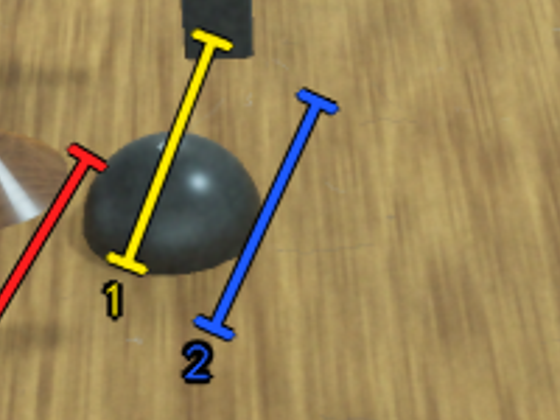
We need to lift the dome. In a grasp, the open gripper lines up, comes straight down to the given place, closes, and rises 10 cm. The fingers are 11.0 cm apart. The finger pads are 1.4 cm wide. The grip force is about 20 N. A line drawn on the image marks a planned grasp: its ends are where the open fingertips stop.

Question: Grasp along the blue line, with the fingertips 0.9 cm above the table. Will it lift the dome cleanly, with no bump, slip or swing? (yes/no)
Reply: no
